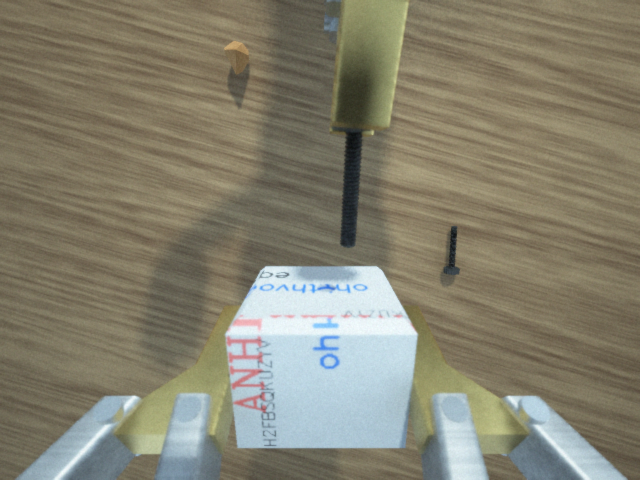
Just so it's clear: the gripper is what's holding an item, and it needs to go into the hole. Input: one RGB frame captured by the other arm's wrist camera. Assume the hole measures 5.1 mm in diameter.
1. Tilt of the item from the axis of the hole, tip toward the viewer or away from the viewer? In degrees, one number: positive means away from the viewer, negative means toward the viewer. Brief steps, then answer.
If it were straight, the item would be seen about 74° from end-on
It's seen about 63° from end-on
Its tail end leans 74 - 63 = 11° toward the viewer, so its tip points away from the viewer
So: 11
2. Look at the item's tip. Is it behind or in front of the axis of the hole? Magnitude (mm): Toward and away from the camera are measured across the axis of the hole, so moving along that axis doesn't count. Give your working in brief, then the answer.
Tip at (347, 244), hole at (326, 288)
Gap along the axis ≈ 11.8 mm
Pushed straight in, it lands at (346, 287)
Its miss has a component of 1.0 px away from the viewer
Scale that way ≈ 1.6 px/mm
Offset = 1.0 / 1.6 = 0.6 mm
So: behind, 0.6 mm
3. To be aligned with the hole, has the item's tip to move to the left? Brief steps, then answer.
Tip at (347, 244), hole at (326, 288)
Gap along the axis ≈ 11.8 mm
Pushed straight in, it lands at (346, 287)
Its miss has a component of 20.2 px to the right
Scale that way ≈ 3.81 px/mm
Offset = 20.2 / 3.81 = 5.3 mm
So: yes
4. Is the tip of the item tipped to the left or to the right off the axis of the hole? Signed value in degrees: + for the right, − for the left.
-1
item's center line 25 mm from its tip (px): (353, 139)
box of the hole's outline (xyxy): [316, 284, 336, 292]
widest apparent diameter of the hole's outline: 19 px
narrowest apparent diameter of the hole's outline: 8 px
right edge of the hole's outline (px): (336, 288)
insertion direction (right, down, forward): [0.00, 0.96, 0.28]
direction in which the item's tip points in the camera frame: [-0.01, 0.89, 0.46]
